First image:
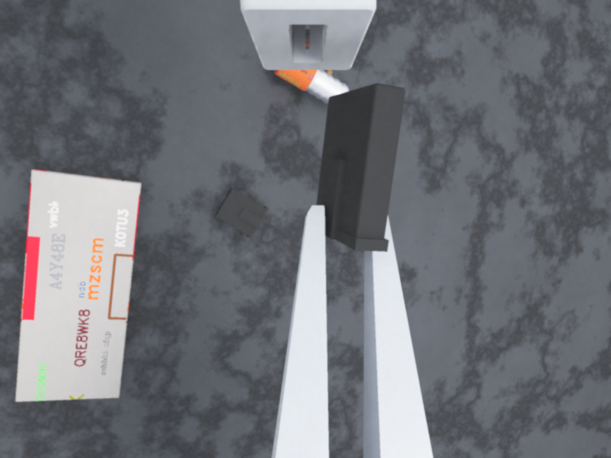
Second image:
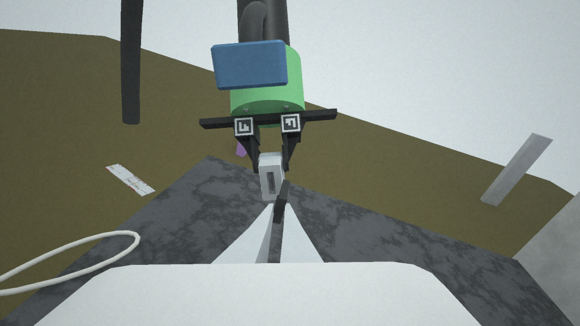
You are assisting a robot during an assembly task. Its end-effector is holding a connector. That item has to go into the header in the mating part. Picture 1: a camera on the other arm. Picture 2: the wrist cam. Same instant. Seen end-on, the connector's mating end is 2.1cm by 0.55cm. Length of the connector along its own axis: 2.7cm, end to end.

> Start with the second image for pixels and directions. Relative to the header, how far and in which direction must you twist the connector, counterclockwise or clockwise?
Twist it 18° counterclockwise.
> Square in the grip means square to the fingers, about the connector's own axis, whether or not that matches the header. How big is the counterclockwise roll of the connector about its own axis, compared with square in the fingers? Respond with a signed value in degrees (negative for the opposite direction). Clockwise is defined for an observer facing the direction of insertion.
-15
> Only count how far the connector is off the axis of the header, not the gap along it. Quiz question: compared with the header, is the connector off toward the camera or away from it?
Away from it
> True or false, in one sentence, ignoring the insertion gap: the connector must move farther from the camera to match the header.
False, it must not move farther from the camera.
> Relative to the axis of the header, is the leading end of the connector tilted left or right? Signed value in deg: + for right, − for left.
6
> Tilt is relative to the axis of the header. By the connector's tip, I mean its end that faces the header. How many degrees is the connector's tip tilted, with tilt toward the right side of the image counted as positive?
6°
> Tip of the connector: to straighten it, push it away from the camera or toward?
Away
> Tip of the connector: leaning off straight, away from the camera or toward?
Toward
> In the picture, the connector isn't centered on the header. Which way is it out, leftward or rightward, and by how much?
Rightward, 10 mm
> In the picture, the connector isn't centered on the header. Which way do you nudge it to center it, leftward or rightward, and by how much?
Leftward, 10 mm
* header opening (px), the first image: (307, 46)
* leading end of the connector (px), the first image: (363, 92)
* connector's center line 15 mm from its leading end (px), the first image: (352, 176)
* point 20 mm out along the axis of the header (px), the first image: (307, 165)
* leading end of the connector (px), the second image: (283, 190)
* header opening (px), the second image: (271, 183)
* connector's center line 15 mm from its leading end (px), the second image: (281, 201)
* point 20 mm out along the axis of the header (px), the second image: (269, 196)
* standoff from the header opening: 7 mm
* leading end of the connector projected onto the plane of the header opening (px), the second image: (283, 186)
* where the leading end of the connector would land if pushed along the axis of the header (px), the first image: (363, 52)
